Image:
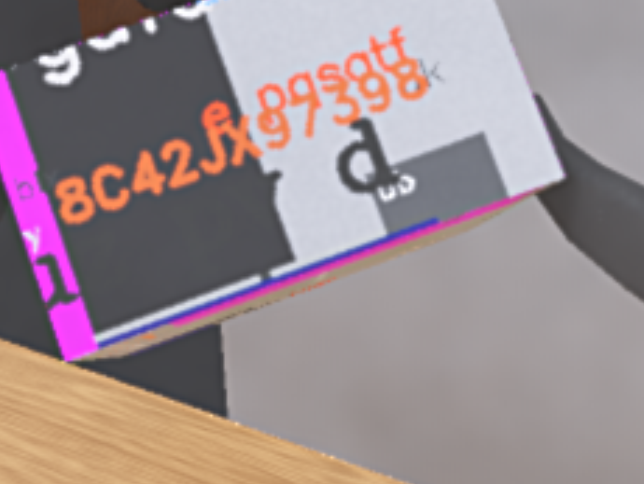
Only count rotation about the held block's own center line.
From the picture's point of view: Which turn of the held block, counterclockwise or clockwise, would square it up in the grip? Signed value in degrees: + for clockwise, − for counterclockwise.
18
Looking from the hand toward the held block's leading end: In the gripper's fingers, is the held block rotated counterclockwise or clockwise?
counterclockwise
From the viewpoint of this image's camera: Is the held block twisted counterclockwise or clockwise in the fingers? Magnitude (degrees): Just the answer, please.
18° counterclockwise
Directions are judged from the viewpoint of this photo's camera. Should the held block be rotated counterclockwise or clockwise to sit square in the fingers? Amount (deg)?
18° clockwise
